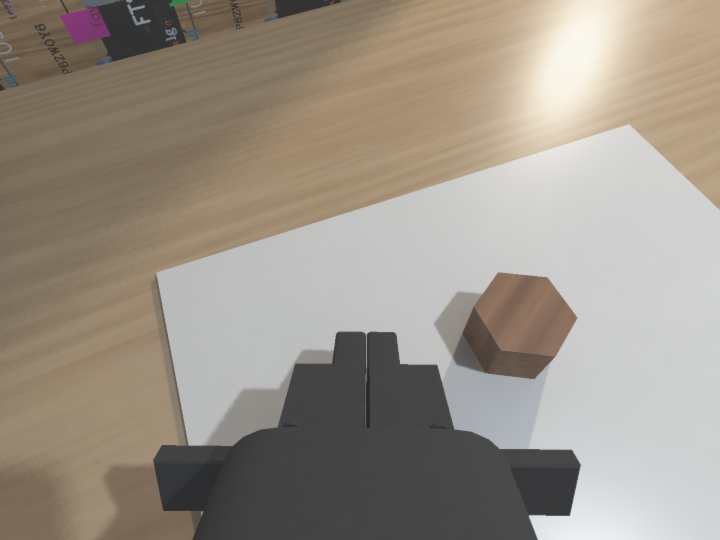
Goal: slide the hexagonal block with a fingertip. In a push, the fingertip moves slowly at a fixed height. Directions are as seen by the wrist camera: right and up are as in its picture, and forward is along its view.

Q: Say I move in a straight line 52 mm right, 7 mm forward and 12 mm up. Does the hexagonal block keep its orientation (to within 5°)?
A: Yes

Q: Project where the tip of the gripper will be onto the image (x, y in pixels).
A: (502, 322)

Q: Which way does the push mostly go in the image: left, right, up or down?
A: right

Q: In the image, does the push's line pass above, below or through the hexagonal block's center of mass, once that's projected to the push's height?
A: Through it

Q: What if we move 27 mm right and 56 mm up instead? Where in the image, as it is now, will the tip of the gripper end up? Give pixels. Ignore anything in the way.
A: (440, 205)

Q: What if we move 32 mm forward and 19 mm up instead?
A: (365, 299)

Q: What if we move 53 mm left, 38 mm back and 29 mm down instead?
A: (181, 485)

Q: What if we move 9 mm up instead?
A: (366, 332)

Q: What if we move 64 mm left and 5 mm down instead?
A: (190, 372)
